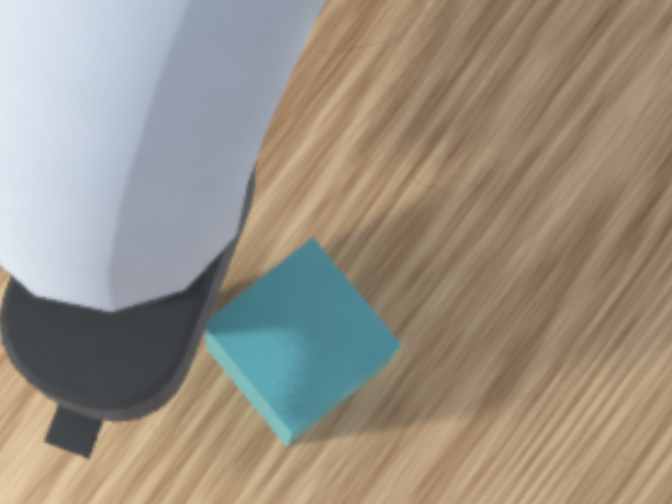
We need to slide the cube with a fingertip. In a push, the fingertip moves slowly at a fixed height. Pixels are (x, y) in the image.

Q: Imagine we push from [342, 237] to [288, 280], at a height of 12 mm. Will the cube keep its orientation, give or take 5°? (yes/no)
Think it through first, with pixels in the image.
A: In the image, it goes mostly left.
The center of mass is at [298, 347]. Projected to the push's height, it's at [297, 353].
The push's line passes above the center of mass.
Pushing left, above the center of mass, turns it counterclockwise.
Answer: no
